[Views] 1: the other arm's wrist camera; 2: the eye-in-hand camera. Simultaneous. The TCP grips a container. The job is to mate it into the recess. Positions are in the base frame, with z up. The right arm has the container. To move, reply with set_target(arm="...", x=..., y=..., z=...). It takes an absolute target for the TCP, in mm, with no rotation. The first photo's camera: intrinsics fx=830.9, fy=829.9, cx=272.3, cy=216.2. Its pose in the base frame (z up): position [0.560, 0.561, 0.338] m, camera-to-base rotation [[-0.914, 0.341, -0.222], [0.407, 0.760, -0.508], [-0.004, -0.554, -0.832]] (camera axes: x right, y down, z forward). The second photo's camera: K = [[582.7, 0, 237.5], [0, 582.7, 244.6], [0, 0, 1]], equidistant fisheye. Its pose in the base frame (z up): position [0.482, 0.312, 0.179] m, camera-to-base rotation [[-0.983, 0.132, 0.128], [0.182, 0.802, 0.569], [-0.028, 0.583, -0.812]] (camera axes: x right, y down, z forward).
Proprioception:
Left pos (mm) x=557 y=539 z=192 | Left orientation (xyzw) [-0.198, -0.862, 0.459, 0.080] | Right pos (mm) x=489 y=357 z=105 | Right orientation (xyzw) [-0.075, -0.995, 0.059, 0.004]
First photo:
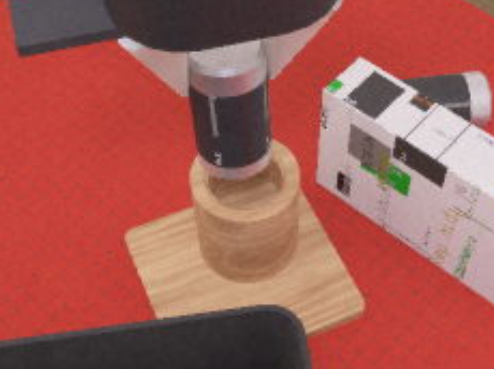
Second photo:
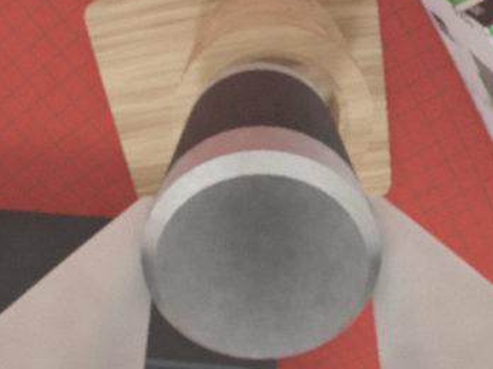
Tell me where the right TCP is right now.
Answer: x=489 y=357 z=105

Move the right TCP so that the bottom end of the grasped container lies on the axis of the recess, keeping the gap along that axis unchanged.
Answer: set_target(arm="right", x=486, y=361, z=105)

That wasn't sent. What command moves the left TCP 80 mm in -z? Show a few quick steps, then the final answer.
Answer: Now at x=557 y=539 z=192
Move by x=0 y=0 z=-80
x: 557 + 0 = 557
y: 539 + 0 = 539
z: 192 - 80 = 112
Answer: set_target(arm="left", x=557, y=539, z=112)
